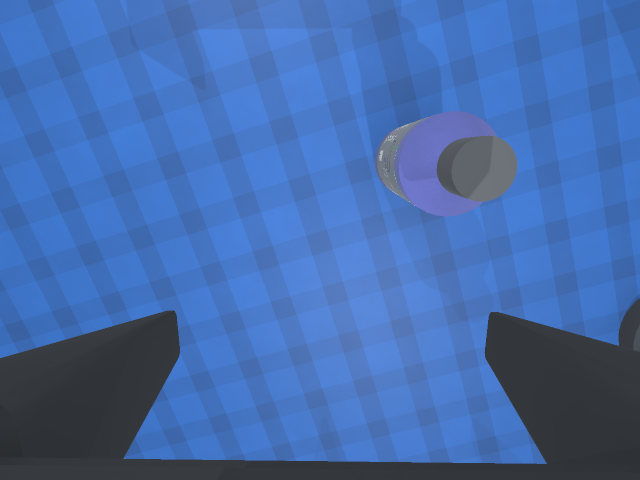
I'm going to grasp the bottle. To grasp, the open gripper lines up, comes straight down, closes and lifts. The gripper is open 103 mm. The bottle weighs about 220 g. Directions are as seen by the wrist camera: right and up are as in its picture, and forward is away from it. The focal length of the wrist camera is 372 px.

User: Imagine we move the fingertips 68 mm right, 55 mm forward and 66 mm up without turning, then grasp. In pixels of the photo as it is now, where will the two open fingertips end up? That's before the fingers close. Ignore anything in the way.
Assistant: (360, 167) and (575, 167)

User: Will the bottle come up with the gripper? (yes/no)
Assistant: yes

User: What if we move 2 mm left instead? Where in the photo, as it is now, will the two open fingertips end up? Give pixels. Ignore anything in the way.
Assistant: (173, 332) and (481, 334)

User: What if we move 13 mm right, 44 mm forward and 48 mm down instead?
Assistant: (243, 413) and (471, 415)

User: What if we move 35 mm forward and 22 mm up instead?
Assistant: (209, 260) and (449, 260)

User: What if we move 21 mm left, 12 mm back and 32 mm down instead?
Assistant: (92, 449) and (433, 453)
